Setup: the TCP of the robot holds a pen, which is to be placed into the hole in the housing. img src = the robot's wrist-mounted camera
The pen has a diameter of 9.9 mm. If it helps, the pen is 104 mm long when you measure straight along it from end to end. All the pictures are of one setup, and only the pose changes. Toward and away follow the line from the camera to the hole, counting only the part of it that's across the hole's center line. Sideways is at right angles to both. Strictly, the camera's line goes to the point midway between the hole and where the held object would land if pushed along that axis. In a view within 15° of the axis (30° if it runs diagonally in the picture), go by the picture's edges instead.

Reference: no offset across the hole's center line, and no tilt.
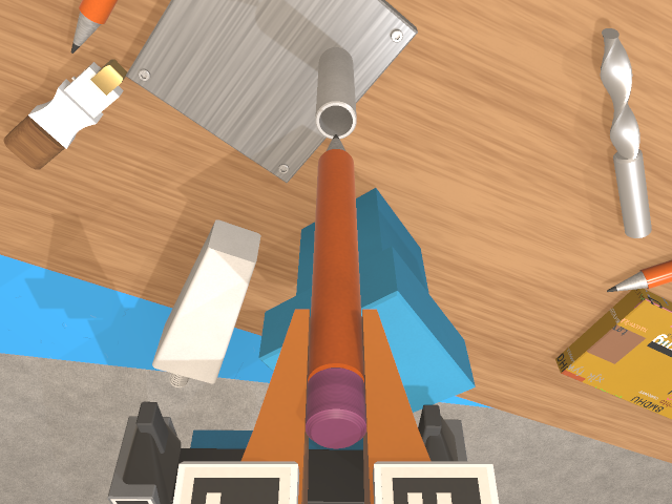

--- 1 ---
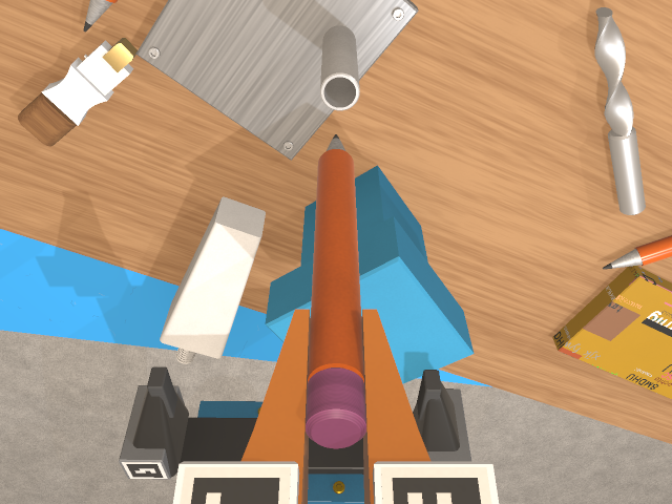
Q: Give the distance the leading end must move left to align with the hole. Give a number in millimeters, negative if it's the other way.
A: -1.3
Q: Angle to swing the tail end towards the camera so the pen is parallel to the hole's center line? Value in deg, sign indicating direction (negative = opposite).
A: 0
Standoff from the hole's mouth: 22.8 mm

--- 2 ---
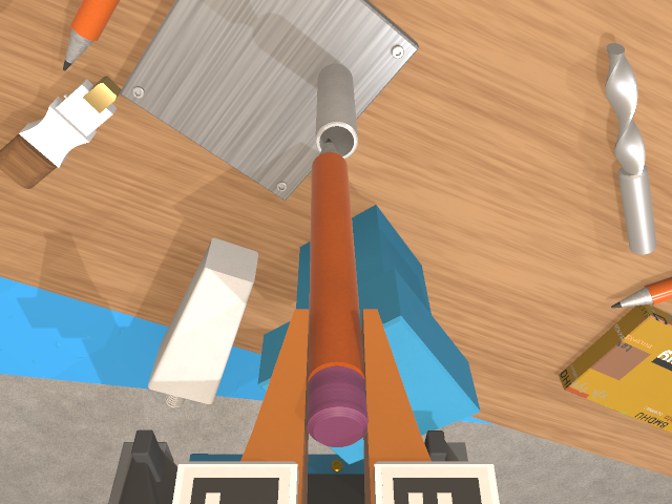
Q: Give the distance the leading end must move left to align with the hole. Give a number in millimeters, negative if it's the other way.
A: -2.4
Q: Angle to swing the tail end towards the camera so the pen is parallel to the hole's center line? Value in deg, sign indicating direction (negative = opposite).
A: -1
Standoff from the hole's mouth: 0.9 mm

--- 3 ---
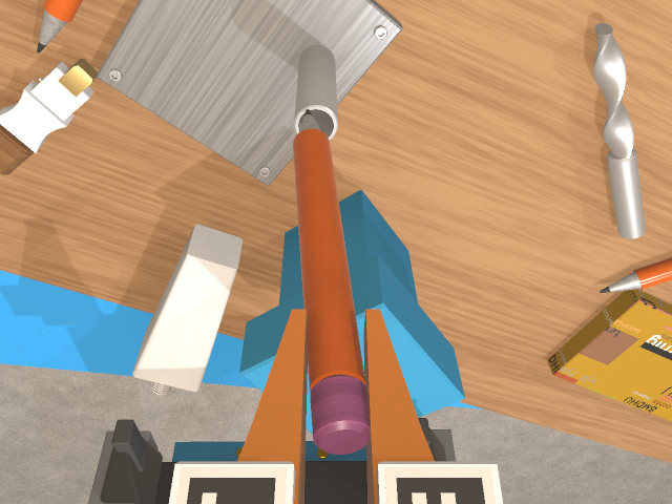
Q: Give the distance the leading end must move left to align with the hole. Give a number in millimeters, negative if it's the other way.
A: -2.6
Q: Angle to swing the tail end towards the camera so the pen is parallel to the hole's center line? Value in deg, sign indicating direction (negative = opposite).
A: 5
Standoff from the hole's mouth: 0.2 mm

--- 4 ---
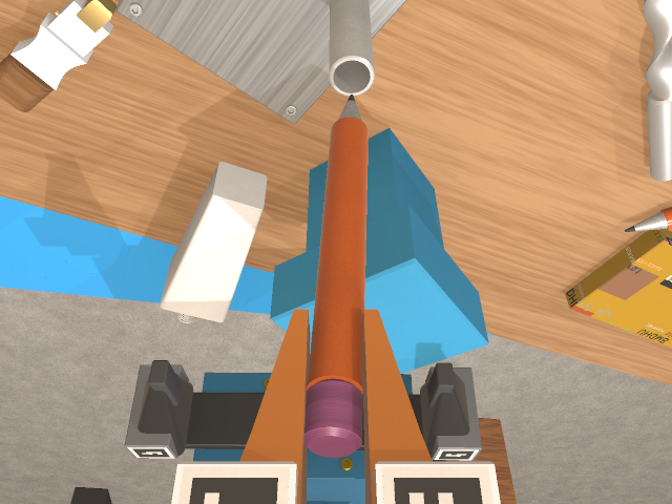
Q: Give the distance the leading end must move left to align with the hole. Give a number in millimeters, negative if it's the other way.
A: -0.2
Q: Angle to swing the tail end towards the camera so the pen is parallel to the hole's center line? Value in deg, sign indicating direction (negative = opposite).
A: -1
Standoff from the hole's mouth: 2.8 mm

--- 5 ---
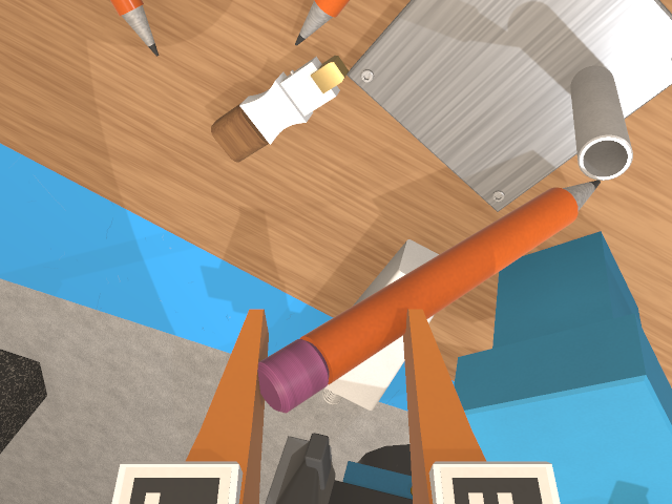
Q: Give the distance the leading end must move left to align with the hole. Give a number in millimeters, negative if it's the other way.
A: -2.3
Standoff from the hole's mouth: 0.4 mm

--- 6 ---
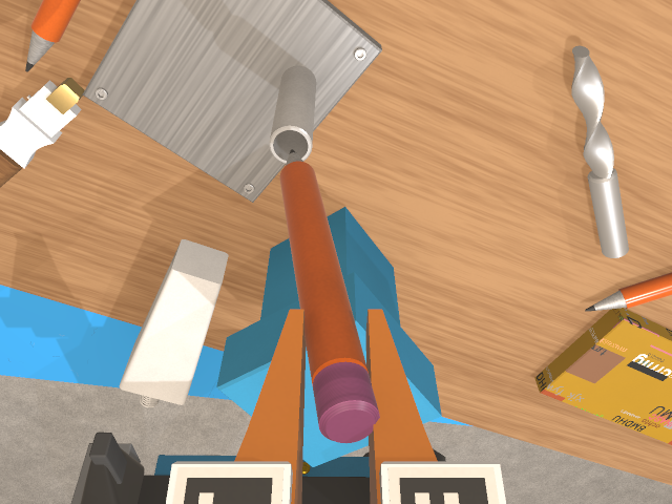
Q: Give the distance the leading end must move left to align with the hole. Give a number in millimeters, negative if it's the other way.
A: 0.6
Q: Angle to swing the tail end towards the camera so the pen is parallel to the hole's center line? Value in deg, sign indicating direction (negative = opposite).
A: -5
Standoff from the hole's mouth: 0.2 mm

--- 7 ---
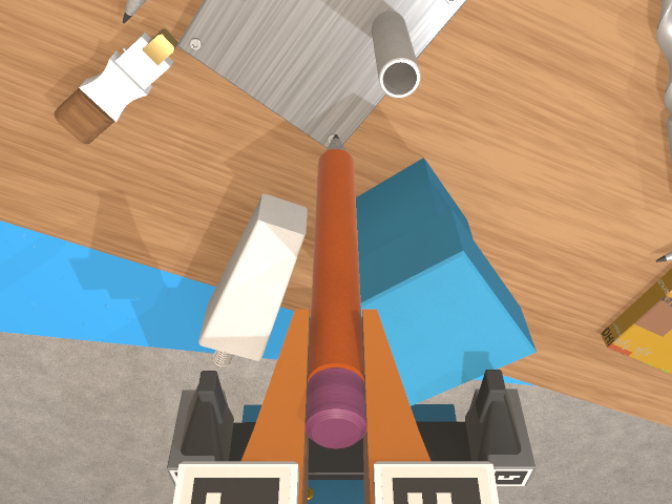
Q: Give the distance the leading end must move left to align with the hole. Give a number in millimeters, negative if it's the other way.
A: -20.8
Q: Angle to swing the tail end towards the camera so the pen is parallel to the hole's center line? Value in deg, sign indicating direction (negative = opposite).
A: 0
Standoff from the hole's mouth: 15.7 mm
